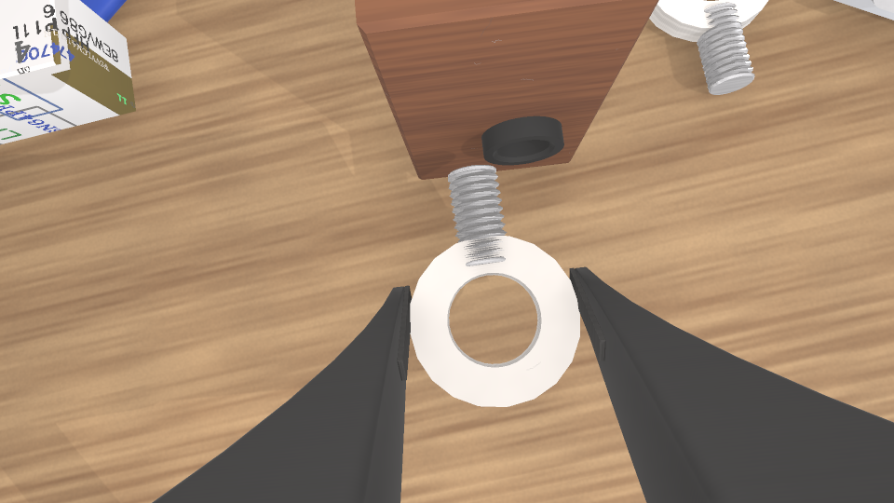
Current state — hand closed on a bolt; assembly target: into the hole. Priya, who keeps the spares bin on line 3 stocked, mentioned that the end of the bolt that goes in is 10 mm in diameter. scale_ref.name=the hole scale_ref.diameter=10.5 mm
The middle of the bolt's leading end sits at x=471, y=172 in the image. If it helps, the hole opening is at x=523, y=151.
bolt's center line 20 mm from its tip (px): x=486, y=273
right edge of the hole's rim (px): x=550, y=147
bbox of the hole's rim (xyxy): [497, 141, 550, 161]
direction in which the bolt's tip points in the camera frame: [-0.14, -0.98, 0.12]
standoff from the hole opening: 3 mm
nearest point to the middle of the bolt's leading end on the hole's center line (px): x=525, y=166
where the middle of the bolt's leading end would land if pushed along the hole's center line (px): x=470, y=157
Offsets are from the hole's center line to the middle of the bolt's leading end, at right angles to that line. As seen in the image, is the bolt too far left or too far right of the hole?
Too far left
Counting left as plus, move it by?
-10 mm
